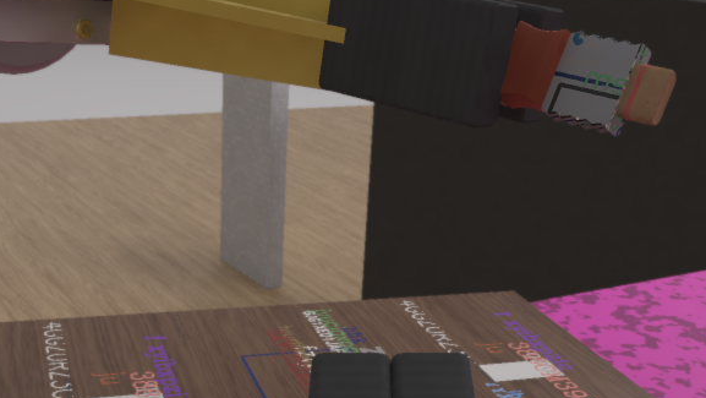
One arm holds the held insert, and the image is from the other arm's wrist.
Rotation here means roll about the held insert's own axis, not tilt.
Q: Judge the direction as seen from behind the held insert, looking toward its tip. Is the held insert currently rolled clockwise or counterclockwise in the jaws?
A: Counterclockwise
